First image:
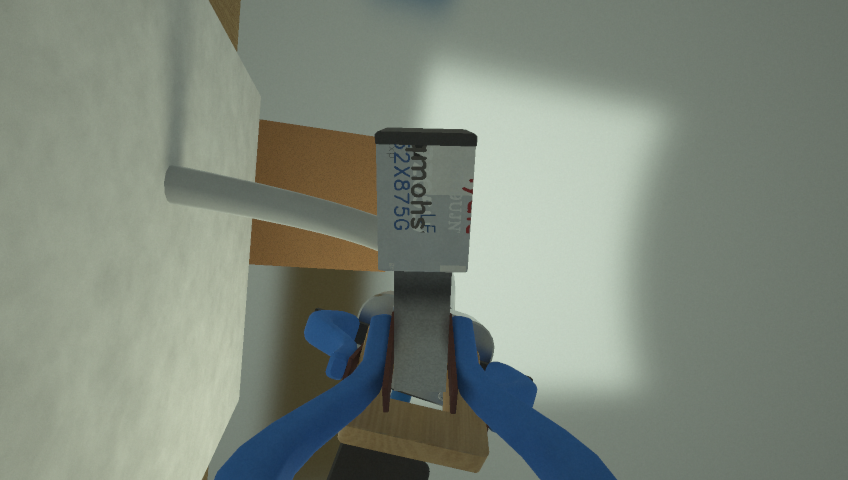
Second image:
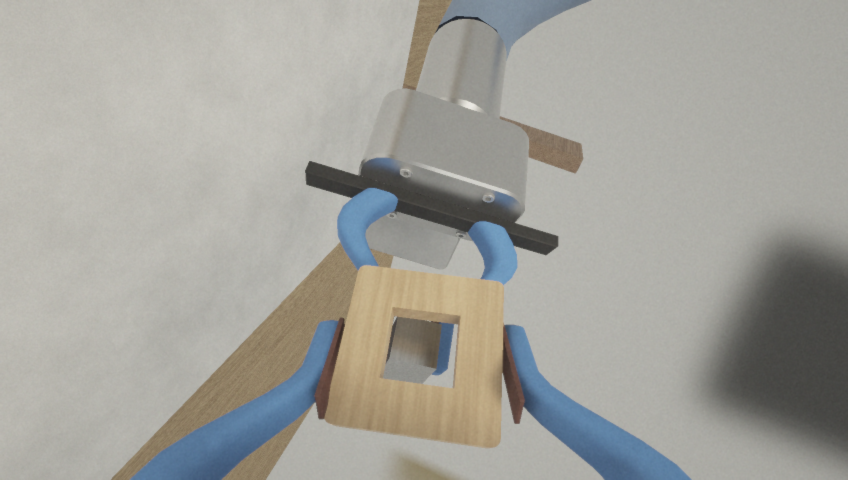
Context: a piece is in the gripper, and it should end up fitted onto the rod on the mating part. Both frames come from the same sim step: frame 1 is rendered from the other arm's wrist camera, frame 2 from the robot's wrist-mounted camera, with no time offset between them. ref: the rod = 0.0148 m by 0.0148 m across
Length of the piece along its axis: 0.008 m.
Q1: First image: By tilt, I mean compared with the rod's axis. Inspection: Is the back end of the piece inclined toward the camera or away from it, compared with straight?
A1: The back end is inclined 8° away from the camera.
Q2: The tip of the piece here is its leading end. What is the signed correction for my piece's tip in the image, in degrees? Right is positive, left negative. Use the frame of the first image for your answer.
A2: -14°
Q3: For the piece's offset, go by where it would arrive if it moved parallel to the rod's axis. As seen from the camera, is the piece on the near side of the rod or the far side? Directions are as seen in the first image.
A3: far
